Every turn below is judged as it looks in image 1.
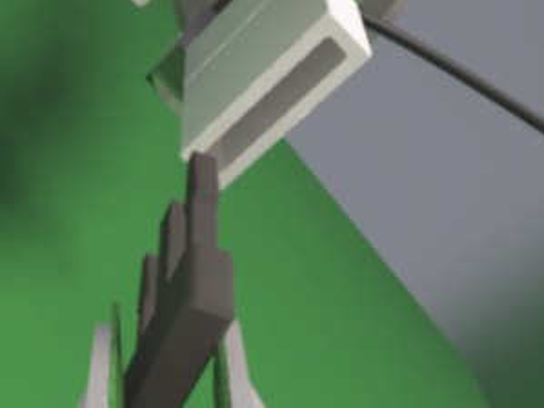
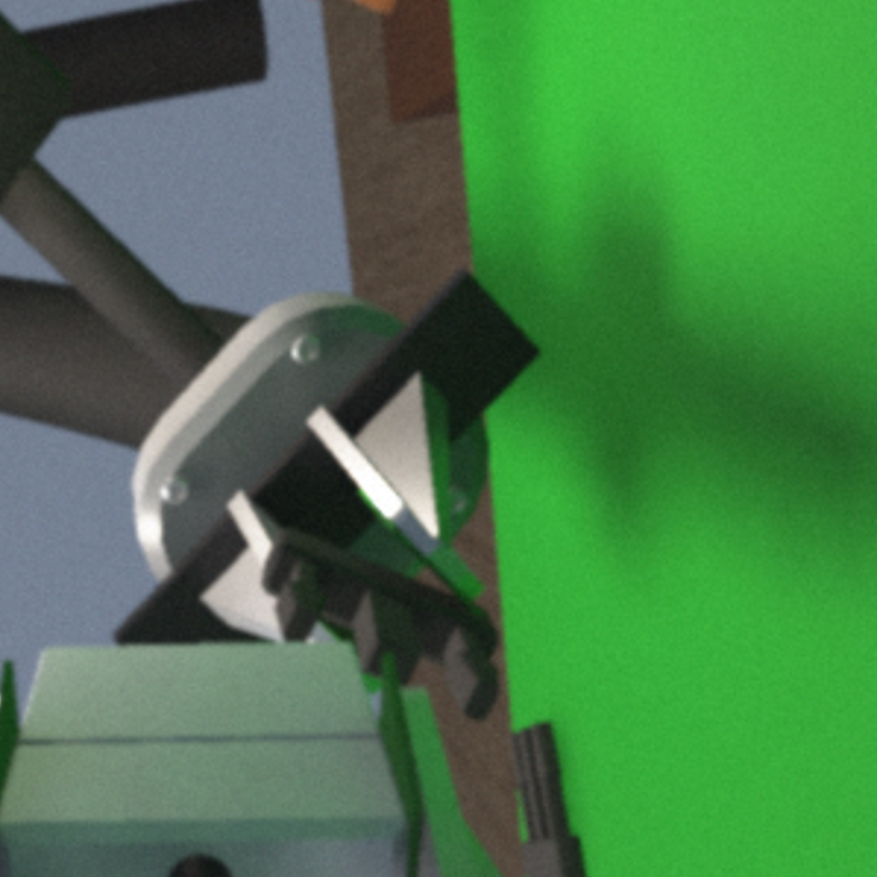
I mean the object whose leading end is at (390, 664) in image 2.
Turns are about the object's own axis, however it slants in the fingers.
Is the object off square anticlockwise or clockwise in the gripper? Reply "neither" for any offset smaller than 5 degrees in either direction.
clockwise
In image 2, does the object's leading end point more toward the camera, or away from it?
toward
